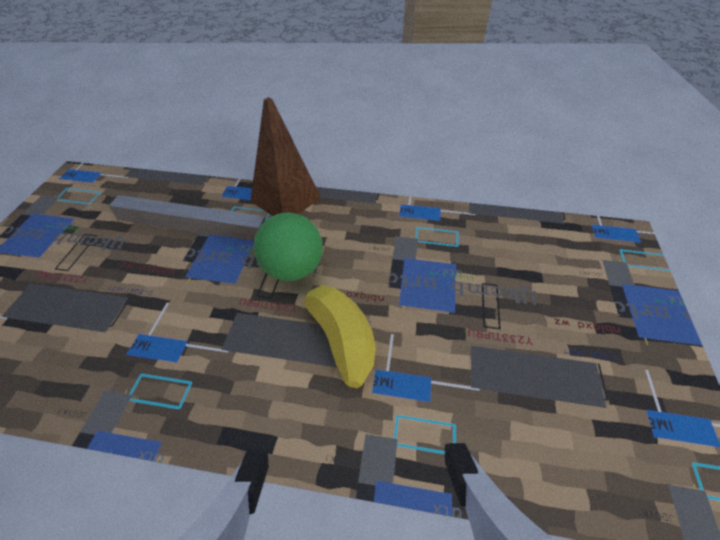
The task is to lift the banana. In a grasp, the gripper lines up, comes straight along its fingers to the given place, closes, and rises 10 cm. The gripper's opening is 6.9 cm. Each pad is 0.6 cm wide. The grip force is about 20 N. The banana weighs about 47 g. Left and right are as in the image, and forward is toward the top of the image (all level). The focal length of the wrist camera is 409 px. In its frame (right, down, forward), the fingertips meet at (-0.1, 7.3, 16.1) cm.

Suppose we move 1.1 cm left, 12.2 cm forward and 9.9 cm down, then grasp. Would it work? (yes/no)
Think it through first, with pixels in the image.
Open fingertips: (299, 328) and (389, 326)
Their height above the table: 1.1 cm
Way in: clear.
The fingers overlap it by 2.8 cm from their tips.
Width at the pads: 3.9 cm
Once gripped, the pads press on it about 10° from head-on.
Weight: about 47 g
Center of mass: (341, 326)
The pads can hold that.
Answer: yes

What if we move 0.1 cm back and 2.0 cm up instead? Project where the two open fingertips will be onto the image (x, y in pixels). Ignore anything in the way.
(258, 444) and (453, 438)

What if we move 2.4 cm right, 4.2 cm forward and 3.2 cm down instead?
(337, 390) and (470, 386)
